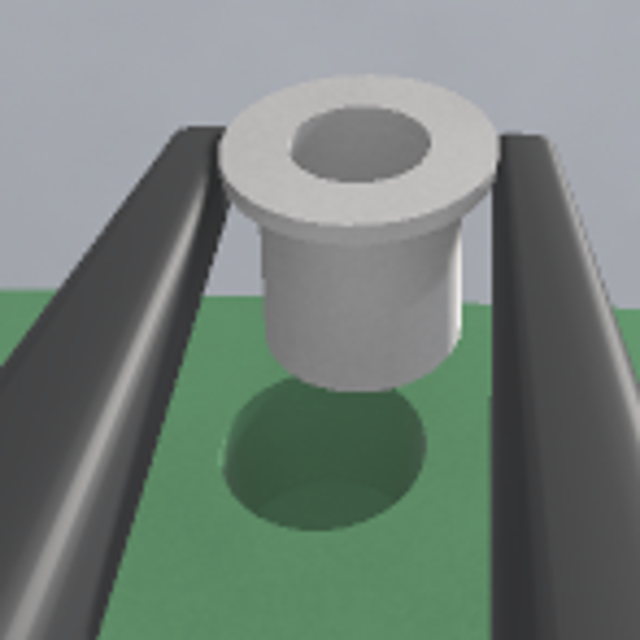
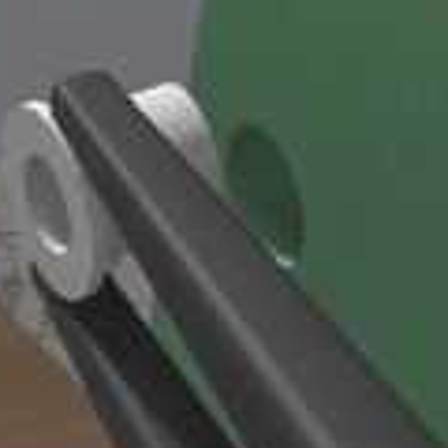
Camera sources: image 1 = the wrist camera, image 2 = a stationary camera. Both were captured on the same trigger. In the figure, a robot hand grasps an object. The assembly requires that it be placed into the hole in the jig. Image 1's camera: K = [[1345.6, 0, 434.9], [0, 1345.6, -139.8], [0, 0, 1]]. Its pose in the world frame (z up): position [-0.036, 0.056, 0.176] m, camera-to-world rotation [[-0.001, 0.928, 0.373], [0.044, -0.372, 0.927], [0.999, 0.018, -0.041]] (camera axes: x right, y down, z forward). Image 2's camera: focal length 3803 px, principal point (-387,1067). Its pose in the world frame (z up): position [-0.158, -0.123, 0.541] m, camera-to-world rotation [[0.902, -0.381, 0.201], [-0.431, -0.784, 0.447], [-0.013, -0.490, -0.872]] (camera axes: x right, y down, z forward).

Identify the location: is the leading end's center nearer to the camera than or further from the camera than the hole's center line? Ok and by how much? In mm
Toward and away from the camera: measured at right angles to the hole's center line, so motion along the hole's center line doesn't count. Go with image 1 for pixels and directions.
7.8 mm further
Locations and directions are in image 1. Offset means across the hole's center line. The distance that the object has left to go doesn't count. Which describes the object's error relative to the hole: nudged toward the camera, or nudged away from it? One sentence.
It's nudged away from the camera.
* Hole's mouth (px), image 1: (323,445)
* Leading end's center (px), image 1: (363,323)
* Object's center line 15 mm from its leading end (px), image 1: (360,192)
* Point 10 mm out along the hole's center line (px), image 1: (320,362)
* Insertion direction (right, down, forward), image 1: [0.00, 0.93, 0.37]
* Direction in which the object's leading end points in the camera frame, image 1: [0.00, 0.94, 0.34]
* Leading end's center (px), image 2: (186,155)
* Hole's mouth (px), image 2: (265,195)
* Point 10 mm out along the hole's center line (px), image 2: (198,220)
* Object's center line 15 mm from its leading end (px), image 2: (84,190)
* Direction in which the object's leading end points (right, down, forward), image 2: [0.92, -0.35, 0.18]
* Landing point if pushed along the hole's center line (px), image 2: (236,136)
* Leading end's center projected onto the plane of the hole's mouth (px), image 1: (364,383)
